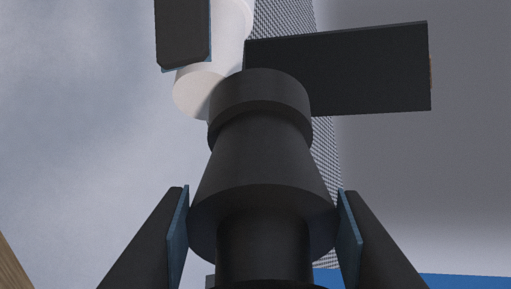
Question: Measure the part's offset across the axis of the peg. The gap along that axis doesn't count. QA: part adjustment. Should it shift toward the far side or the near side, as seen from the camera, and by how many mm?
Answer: Near side, 1.1 mm

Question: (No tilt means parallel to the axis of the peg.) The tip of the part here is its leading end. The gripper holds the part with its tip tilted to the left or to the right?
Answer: The tip is tilted to the left.

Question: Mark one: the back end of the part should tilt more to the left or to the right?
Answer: left

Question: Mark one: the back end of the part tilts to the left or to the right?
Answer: right

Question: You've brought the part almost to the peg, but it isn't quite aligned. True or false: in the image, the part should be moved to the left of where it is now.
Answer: True

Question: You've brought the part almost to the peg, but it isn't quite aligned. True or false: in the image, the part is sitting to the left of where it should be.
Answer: False
